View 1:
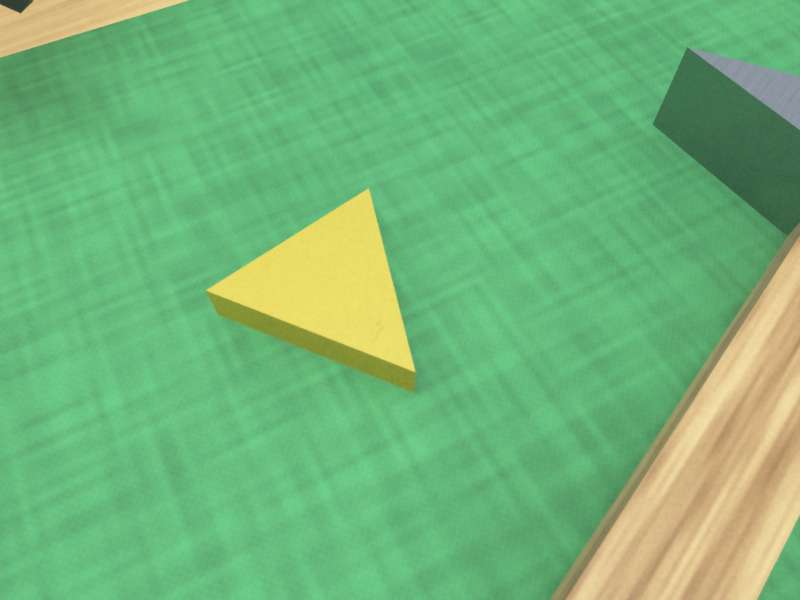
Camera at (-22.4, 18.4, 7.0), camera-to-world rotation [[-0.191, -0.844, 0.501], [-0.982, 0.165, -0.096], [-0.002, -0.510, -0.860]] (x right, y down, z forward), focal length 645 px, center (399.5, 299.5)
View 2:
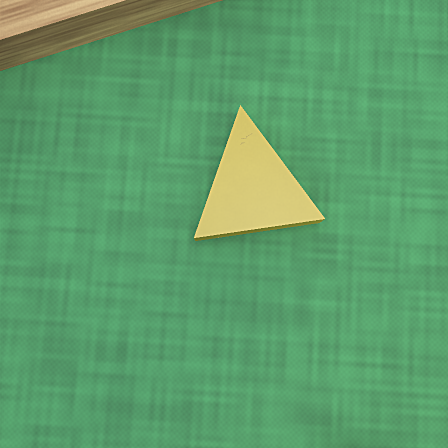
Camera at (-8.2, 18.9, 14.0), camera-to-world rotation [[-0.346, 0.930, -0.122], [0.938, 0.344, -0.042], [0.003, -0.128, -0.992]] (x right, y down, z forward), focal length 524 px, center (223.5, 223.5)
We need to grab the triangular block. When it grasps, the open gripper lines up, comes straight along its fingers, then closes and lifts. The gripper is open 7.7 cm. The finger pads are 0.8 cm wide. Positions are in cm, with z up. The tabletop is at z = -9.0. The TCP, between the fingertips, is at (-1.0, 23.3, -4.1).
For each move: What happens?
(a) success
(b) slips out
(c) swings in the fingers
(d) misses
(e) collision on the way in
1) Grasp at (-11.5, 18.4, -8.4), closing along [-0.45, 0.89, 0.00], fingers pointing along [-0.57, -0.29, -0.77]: a
